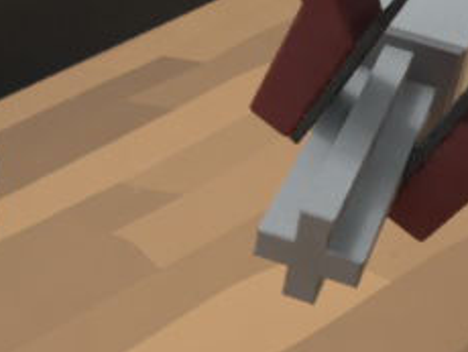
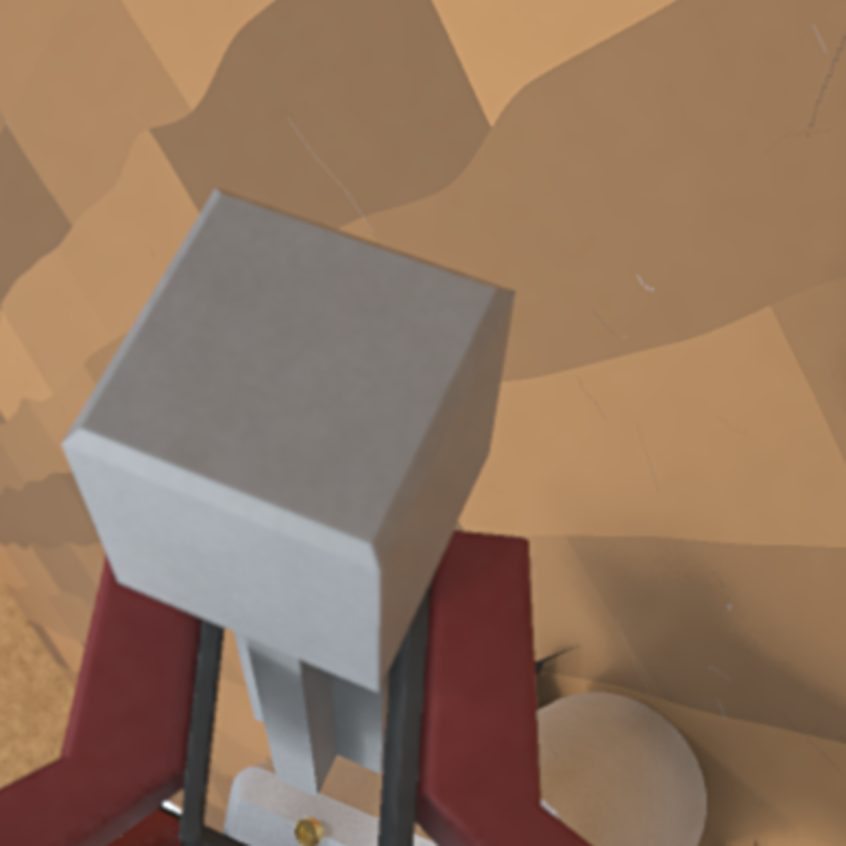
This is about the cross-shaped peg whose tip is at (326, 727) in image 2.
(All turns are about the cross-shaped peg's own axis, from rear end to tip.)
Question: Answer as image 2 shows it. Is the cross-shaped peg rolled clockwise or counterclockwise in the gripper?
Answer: Clockwise
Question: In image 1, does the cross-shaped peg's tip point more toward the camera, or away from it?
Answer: Toward
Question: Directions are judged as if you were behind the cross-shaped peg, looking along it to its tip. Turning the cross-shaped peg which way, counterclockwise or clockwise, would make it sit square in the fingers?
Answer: Counterclockwise
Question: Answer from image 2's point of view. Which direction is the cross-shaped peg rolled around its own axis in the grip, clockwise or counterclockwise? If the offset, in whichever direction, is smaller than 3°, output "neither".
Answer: Clockwise
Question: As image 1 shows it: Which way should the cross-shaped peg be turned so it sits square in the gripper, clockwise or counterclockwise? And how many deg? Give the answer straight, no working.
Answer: Clockwise, 21°
